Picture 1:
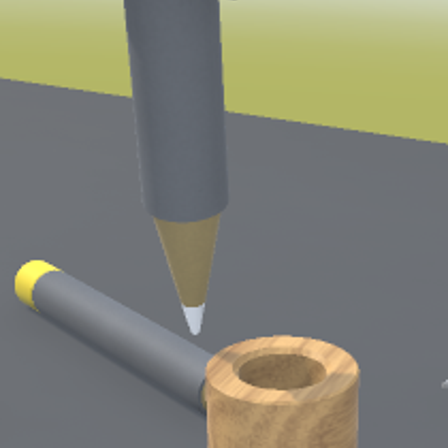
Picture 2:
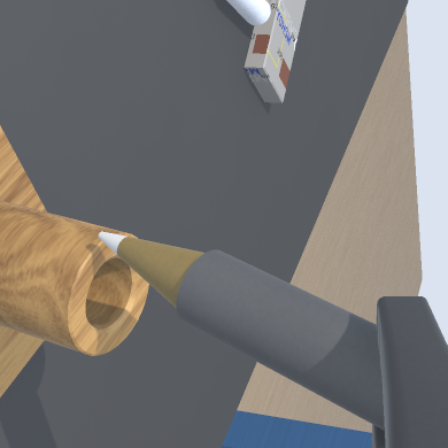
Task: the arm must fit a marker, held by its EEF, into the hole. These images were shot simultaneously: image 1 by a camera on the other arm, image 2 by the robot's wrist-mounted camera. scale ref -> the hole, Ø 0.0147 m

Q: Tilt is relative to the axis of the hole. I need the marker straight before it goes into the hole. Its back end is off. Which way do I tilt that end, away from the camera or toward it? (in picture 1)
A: Away from the camera.
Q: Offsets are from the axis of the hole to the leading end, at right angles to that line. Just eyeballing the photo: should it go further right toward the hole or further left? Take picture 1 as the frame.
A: It should go further right.
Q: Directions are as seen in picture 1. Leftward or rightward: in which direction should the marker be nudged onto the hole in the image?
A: Rightward
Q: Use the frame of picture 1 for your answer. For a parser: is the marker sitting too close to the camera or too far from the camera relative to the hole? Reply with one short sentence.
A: It is too far from the camera.
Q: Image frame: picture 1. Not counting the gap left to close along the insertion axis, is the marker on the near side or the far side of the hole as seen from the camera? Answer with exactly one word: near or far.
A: far
